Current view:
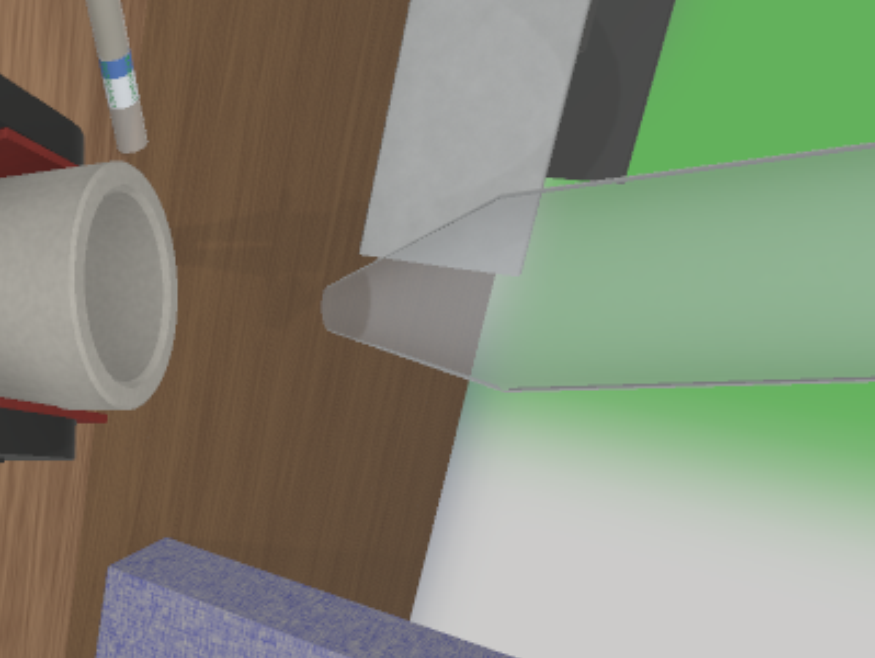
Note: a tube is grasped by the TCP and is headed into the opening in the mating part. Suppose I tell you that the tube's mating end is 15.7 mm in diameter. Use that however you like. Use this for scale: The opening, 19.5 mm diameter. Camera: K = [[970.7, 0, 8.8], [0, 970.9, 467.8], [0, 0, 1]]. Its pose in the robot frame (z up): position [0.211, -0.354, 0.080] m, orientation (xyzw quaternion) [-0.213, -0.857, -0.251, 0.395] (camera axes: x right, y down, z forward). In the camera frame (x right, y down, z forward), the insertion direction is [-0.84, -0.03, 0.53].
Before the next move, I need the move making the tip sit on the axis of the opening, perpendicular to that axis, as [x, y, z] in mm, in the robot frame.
[-5.7, -0.5, -1.1]

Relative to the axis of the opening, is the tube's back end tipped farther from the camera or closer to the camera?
Closer

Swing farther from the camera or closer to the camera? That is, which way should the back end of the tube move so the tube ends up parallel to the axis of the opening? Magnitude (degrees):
Farther, 4°

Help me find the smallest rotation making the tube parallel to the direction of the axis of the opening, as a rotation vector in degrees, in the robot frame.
[-3, -3, -1]

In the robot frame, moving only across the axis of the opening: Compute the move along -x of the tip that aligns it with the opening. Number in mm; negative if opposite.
+5.7

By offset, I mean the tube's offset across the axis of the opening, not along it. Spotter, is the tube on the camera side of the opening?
Yes

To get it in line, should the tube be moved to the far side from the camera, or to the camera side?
To the far side from the camera, 4.9 mm.

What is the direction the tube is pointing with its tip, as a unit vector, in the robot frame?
[0.13, 0.21, -0.97]

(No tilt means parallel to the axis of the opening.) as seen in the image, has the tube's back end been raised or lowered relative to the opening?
it's been raised.

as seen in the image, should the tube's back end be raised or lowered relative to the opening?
it should be lowered.

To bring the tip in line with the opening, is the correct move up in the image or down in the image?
Up

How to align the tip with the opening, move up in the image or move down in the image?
Up

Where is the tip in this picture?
(328,308)

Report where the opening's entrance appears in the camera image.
(131,287)

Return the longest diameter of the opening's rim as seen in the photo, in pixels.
190 px

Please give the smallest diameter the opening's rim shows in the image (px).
80 px

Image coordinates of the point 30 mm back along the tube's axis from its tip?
(755,273)

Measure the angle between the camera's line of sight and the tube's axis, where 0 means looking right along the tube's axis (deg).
72°

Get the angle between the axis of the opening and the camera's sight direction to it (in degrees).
65°

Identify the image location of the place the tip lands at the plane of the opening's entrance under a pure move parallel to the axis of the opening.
(111,320)
